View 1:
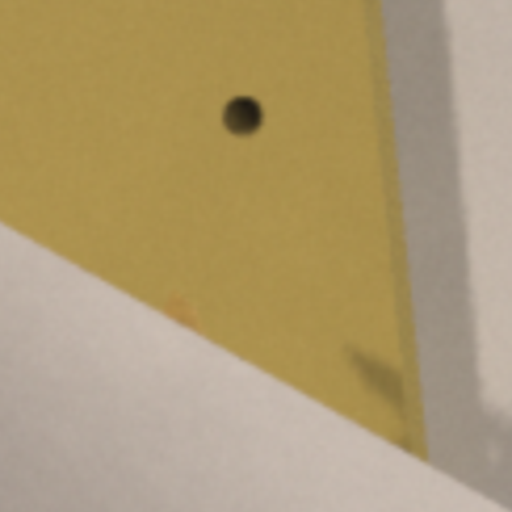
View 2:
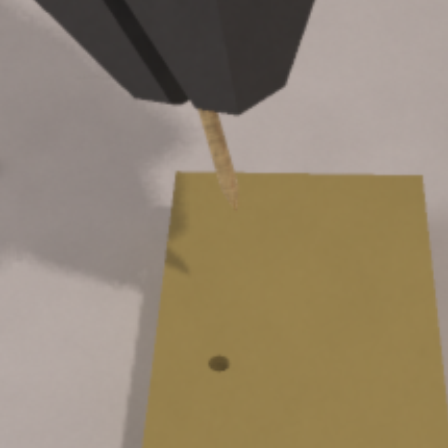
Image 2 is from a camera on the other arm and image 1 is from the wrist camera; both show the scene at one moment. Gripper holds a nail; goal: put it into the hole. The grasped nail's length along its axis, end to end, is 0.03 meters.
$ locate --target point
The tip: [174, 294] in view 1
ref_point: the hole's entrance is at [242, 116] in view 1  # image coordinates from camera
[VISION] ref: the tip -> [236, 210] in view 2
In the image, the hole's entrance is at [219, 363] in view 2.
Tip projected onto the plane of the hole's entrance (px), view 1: [229, 226]
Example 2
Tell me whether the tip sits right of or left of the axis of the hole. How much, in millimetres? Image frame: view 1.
0 mm
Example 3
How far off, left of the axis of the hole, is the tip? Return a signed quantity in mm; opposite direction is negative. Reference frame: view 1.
0
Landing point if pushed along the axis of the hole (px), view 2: [236, 323]
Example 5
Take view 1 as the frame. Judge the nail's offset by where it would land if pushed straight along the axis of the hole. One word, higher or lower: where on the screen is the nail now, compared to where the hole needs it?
lower
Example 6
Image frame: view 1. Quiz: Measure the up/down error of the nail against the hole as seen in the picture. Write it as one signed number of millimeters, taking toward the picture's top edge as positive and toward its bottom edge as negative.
-9 mm
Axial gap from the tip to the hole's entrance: 23 mm
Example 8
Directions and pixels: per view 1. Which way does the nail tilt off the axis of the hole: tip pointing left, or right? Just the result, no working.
Left
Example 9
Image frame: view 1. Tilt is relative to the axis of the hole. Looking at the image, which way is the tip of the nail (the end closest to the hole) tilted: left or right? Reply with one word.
left
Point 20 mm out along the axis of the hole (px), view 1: [195, 160]
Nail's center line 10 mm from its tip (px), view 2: [218, 148]
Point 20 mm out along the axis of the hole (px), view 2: [218, 265]
